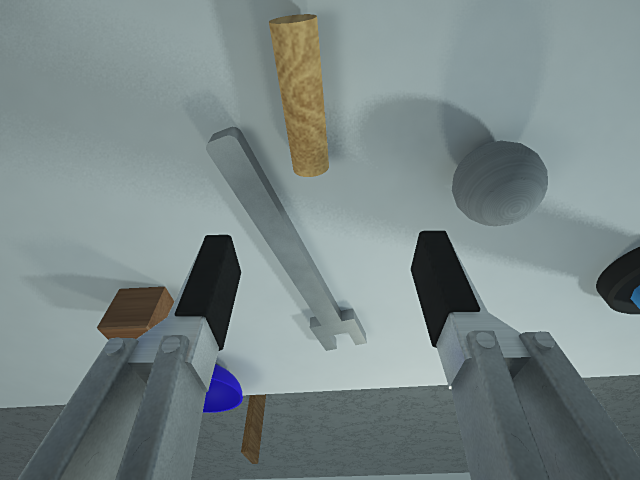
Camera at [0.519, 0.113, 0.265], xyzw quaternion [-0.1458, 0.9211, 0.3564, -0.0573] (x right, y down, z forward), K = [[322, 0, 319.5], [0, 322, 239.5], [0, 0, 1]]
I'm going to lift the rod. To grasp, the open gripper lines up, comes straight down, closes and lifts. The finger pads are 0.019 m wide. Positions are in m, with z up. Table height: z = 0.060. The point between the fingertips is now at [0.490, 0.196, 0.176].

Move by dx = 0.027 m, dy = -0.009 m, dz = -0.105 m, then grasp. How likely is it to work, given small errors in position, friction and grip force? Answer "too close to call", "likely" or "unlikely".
likely

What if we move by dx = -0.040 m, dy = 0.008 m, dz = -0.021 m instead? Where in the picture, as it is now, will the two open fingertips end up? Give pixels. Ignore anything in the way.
[325, 252] and [469, 250]

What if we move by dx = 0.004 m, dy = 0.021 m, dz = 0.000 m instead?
[220, 286] and [381, 283]

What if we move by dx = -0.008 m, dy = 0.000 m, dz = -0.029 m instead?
[265, 214] and [415, 211]

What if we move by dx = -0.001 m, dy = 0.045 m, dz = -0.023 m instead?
[234, 281] and [364, 278]

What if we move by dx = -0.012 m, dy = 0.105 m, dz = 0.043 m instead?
[215, 458] and [351, 457]

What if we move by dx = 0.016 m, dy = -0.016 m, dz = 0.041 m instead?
[154, 313] and [426, 308]

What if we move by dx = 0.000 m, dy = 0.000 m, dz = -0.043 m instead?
[253, 192] and [394, 189]
